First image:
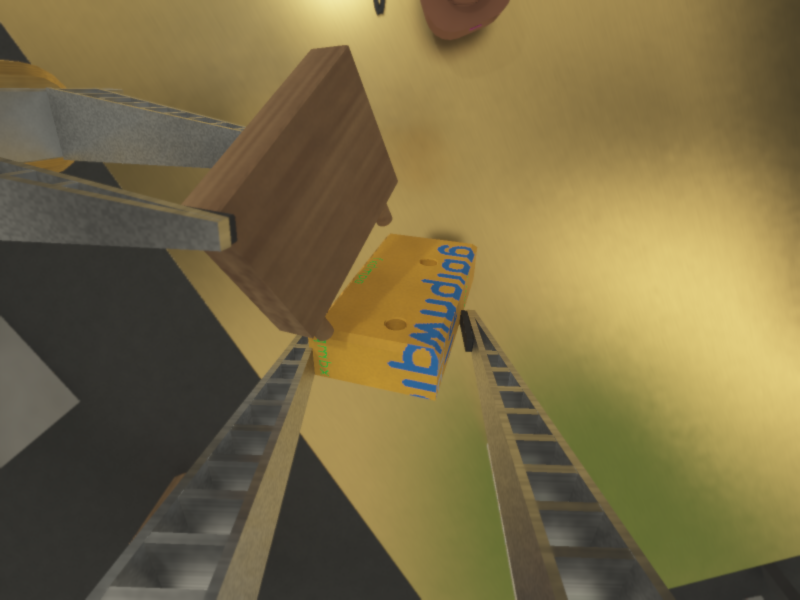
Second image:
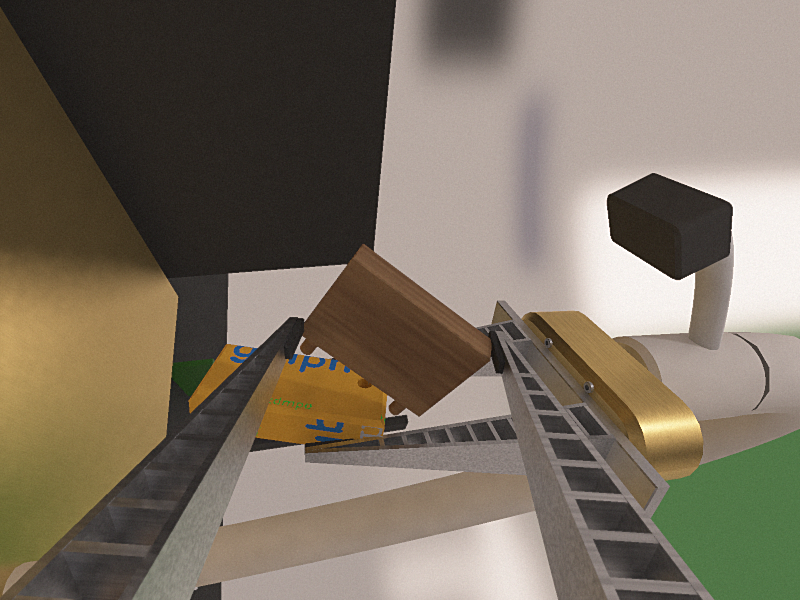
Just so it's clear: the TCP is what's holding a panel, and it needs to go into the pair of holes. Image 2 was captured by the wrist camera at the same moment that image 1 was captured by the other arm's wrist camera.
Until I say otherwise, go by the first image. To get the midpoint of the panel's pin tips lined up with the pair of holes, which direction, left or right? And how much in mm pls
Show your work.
Leading end at [357, 273], pair of holes at [414, 289]
Gap along the axis ≈ 10.8 mm
Pushed straight in, it lands at [358, 306]
Its miss has a component of 55.5 px left
Scale that way ≈ 3.27 px/mm
Offset = 55.5 / 3.27 = 17.0 mm
Answer: 17.0 mm right
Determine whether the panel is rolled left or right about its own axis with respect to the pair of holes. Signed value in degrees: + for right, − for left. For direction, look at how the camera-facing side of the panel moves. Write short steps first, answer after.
Across its leading end, its midline runs from [321, 341] to [388, 215]
Matched to the pair of holes, that would run from [333, 343] to [377, 215]
So it's rolled about 9° left
Answer: -9
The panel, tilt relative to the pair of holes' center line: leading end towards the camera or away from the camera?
away
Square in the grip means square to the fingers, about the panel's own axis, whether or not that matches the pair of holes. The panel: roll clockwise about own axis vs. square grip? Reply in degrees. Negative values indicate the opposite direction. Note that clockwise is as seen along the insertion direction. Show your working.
Across its leading end, its midline runs from [321, 341] to [388, 215]
Square in the fingers, that would run from [339, 343] to [372, 216]
So it's rolled about 14° clockwise
Answer: 14
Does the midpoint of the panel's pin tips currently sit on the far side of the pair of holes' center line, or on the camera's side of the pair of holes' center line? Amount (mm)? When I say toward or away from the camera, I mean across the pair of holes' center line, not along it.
10.2 mm to the camera's side
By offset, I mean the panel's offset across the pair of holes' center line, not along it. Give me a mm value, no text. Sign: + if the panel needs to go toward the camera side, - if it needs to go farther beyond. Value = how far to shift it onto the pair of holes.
-10.2
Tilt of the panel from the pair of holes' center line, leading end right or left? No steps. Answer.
right
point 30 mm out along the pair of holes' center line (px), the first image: [418, 196]
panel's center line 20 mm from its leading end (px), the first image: [328, 223]
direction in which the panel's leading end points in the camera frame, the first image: [0.29, 0.56, 0.78]
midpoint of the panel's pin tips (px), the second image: [350, 380]
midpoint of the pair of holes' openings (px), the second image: [316, 375]
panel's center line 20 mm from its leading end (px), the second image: [378, 351]
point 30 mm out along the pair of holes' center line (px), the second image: [321, 313]
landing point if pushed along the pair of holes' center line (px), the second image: [347, 402]
